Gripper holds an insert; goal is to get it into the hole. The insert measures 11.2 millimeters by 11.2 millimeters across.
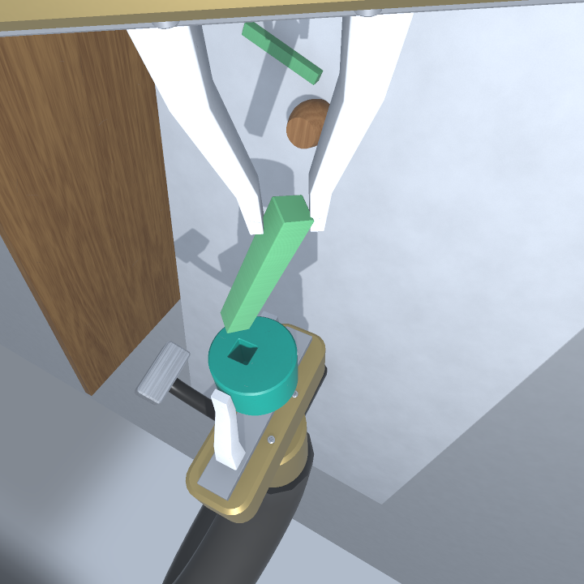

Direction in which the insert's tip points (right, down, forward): [-0.34, 0.49, 0.80]
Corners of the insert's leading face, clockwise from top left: (221, 313), (241, 309), (248, 328), (227, 332)
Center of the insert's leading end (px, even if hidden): (234, 320)
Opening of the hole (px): (242, 351)

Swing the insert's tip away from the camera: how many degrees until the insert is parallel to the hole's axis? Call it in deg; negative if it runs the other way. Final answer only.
-11

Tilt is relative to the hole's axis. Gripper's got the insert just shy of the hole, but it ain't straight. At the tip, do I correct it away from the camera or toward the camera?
Toward
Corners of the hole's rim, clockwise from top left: (238, 338), (257, 346), (246, 364), (227, 356)

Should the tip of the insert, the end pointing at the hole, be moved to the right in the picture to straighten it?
Yes

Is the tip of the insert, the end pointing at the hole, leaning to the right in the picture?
No

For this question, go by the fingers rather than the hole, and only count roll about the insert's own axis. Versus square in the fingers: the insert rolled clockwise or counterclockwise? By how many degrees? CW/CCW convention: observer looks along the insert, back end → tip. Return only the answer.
Counterclockwise, 20°

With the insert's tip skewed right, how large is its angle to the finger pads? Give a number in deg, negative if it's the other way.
-22
